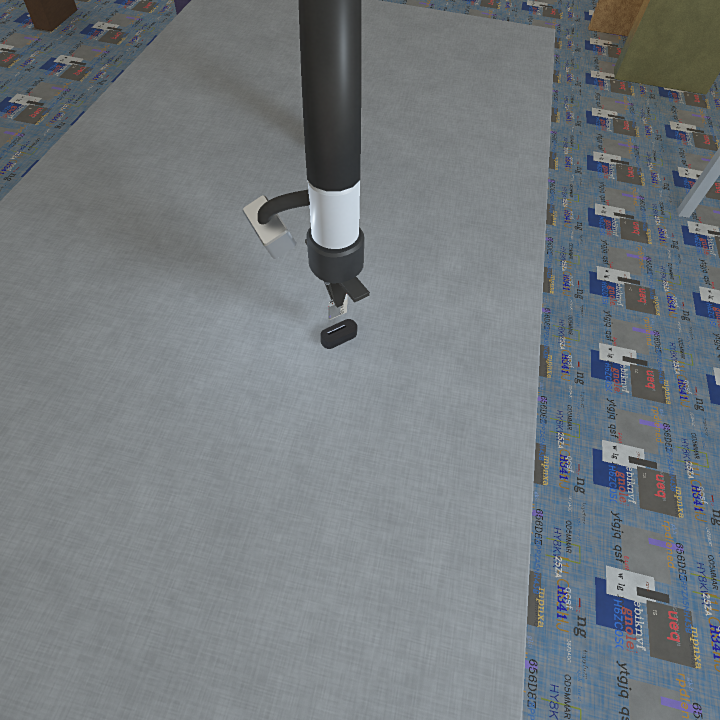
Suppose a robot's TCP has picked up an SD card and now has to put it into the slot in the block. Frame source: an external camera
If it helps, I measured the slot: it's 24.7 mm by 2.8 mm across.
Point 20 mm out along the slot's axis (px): [337, 319]
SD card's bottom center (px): [337, 315]
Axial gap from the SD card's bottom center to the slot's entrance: 26.6 mm
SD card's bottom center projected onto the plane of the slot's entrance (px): [337, 329]
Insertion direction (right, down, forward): [-0.05, 0.56, 0.82]
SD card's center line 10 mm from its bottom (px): [337, 310]
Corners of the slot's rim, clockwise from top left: [327, 333], [345, 324], [346, 326], [328, 334]
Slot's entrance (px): [337, 329]
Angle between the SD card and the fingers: 2.5°

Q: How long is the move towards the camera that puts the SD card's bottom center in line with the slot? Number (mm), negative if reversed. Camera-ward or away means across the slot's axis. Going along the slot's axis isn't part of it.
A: +0.1

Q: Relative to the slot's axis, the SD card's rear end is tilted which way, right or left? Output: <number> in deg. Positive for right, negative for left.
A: 0.0

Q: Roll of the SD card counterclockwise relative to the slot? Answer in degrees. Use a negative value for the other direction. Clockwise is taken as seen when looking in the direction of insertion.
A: 0.0
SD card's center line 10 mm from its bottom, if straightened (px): [337, 310]
